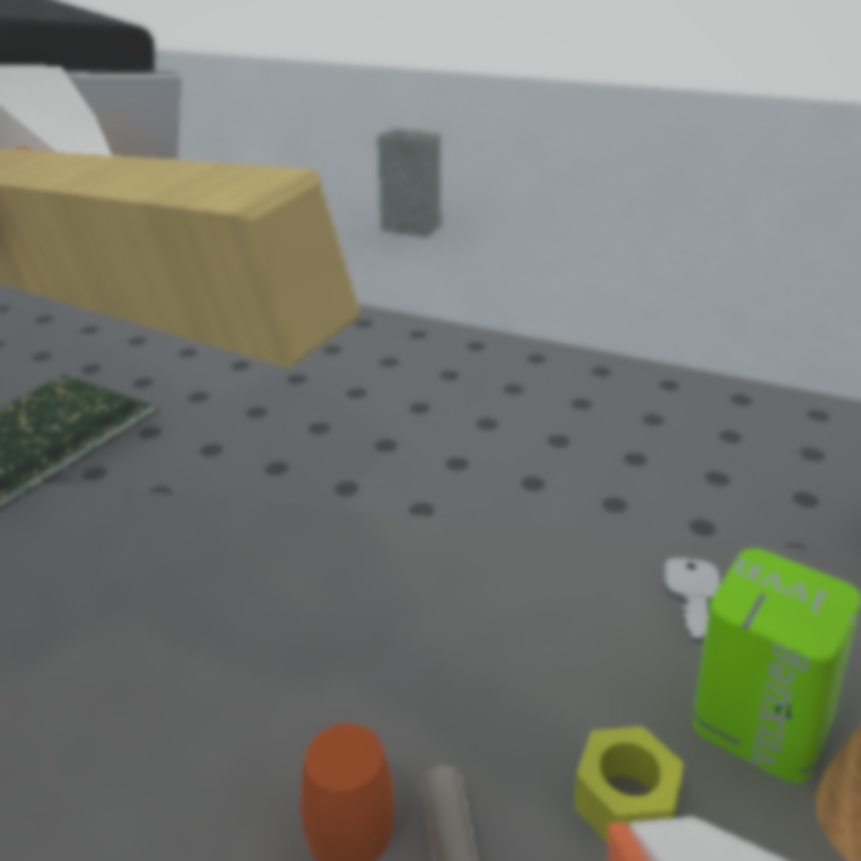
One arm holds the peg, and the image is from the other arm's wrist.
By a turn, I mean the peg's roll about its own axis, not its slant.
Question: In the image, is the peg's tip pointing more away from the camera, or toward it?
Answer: toward

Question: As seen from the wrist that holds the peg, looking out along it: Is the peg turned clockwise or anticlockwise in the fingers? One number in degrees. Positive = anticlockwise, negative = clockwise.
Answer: -19

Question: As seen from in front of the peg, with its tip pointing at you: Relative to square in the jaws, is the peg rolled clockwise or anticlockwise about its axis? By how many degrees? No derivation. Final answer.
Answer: 19 deg anticlockwise

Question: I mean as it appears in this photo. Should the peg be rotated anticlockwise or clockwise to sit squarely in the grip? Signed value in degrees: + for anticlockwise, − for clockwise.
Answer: -19
